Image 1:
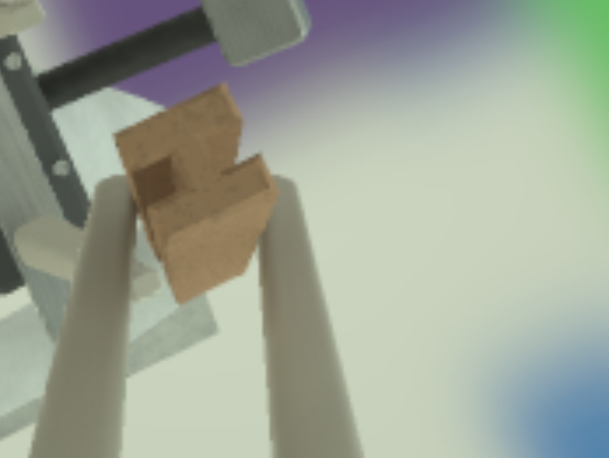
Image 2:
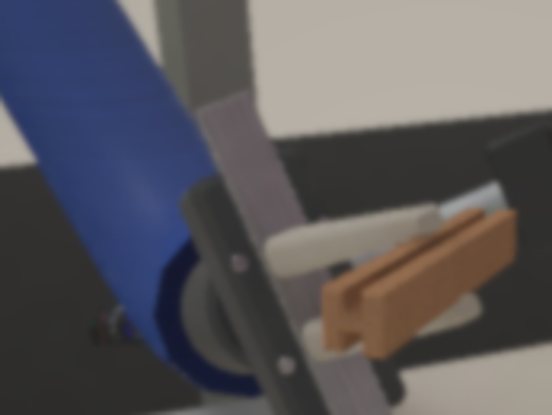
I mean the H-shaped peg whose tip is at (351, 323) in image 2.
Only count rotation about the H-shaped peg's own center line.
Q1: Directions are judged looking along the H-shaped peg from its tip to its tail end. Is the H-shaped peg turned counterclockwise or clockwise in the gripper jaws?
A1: Clockwise
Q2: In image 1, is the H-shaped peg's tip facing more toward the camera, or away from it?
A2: Away
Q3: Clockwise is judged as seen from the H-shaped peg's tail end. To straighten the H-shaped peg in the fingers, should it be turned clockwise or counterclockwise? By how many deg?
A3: Clockwise, 26 degrees
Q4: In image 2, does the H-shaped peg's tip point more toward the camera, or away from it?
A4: Toward
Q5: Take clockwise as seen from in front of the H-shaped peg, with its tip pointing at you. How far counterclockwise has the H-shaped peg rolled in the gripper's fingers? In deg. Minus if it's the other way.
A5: -26
